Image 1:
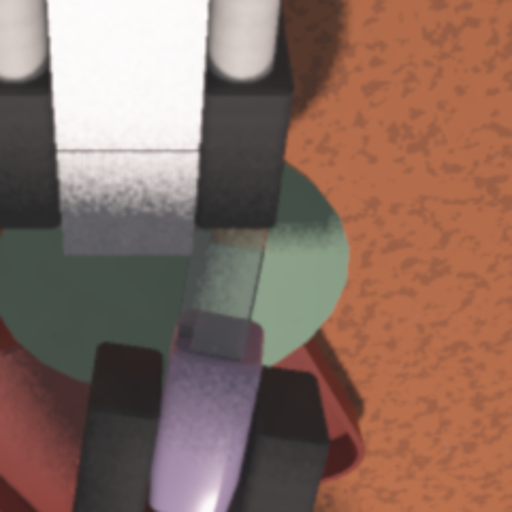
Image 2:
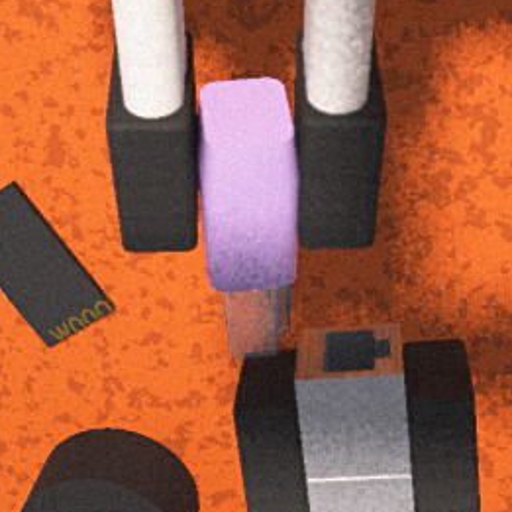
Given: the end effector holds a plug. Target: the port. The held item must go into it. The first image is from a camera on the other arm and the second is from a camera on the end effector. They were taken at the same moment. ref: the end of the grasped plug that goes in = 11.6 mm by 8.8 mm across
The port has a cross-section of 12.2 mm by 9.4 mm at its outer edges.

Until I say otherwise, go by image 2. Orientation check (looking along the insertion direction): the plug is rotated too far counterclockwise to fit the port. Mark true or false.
True
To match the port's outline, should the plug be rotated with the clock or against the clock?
with
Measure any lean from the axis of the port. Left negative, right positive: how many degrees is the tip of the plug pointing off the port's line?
-5°
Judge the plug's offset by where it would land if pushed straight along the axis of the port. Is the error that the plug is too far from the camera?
Yes
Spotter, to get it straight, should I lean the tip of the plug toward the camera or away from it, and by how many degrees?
Toward the camera, 24°
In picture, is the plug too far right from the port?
No
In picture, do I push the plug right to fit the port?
Yes
